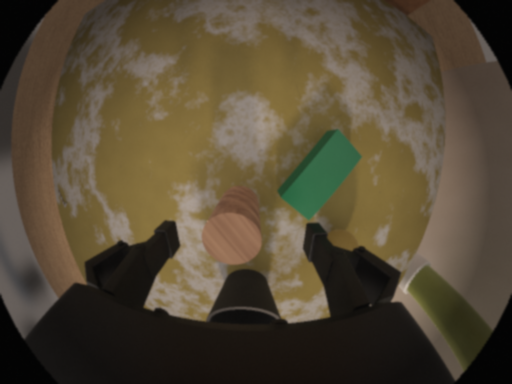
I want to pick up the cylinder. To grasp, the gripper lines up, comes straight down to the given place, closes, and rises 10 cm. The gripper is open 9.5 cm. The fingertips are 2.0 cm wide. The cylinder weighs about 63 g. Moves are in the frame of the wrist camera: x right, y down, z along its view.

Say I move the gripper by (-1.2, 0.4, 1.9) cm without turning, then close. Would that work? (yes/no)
yes

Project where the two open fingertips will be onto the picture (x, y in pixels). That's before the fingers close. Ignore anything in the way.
(176, 232) and (284, 235)
